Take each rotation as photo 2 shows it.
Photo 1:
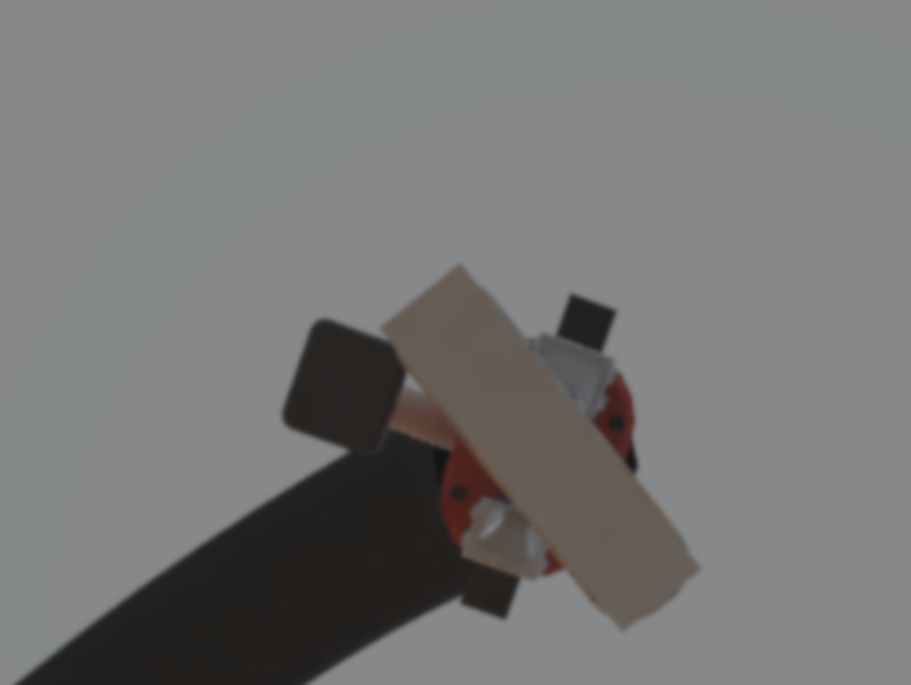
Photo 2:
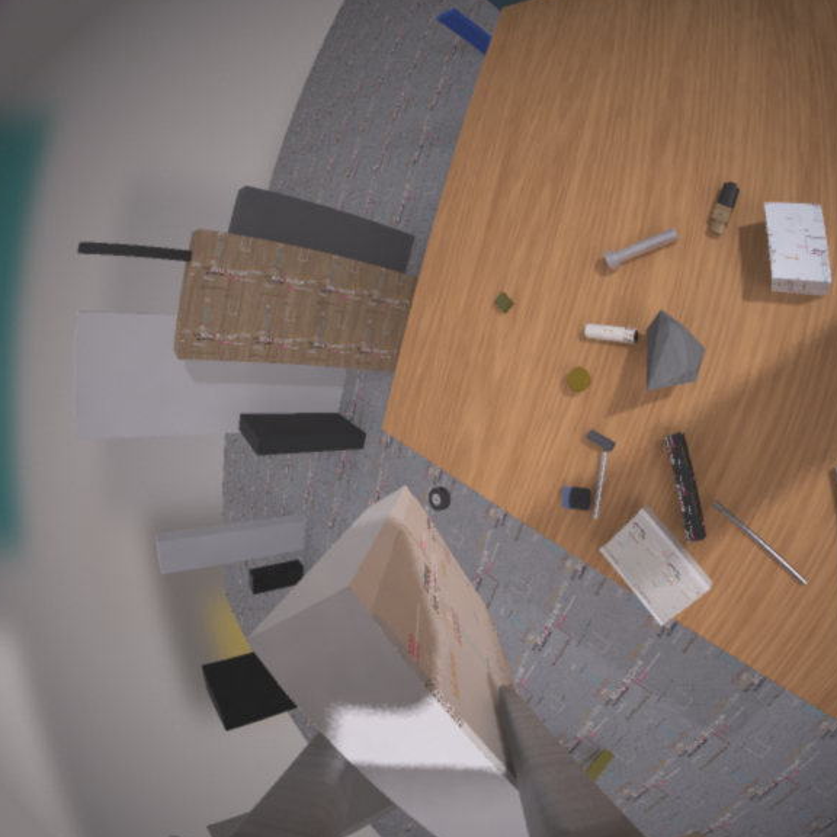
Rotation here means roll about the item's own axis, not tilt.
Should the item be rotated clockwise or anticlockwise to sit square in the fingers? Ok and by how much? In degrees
31° clockwise

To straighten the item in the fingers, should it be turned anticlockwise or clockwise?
Clockwise
